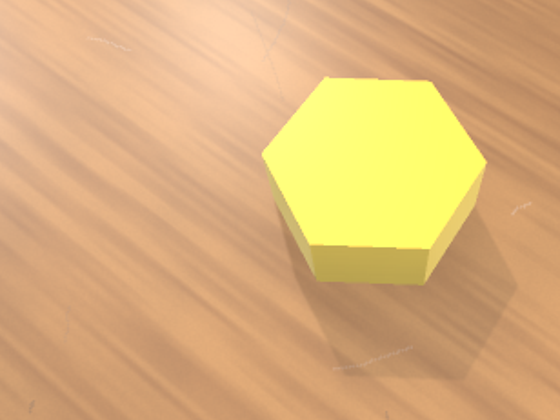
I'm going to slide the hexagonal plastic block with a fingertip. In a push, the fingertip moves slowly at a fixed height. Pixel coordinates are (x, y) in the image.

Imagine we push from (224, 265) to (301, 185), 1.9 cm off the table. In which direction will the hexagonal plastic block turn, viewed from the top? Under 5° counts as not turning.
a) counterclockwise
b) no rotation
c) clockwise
c
